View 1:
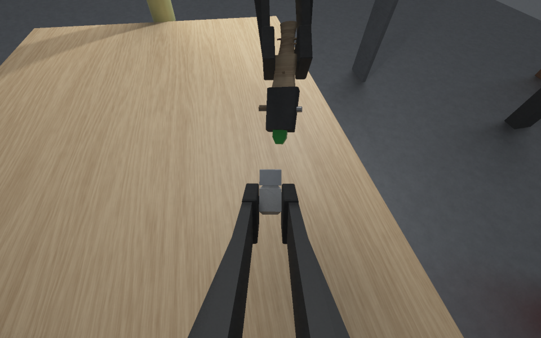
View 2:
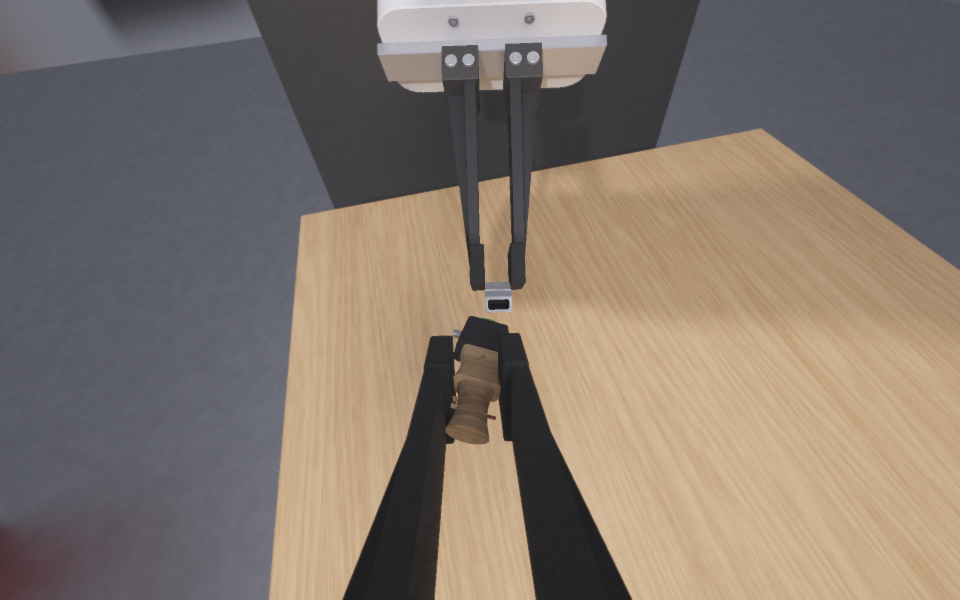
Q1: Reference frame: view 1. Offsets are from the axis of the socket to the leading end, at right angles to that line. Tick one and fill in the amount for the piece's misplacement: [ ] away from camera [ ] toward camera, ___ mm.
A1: Away from camera, 1.8 mm

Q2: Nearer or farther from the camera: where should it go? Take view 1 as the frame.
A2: nearer

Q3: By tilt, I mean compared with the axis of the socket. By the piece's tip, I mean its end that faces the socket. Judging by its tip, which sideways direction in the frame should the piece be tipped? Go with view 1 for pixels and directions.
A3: Right

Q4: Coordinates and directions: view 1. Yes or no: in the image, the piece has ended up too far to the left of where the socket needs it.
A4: No
